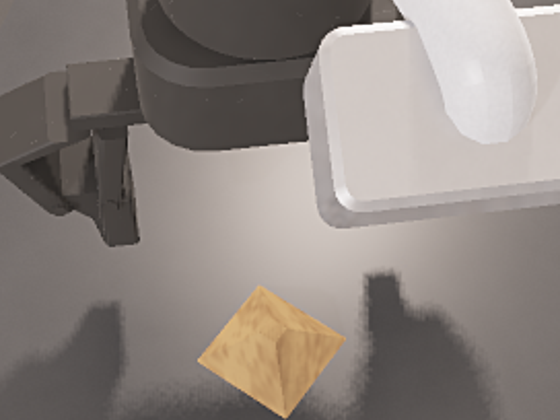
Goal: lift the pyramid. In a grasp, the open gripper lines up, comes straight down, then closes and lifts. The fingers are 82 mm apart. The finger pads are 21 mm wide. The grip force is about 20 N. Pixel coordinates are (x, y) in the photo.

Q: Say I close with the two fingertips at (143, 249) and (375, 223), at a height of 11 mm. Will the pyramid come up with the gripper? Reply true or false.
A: false
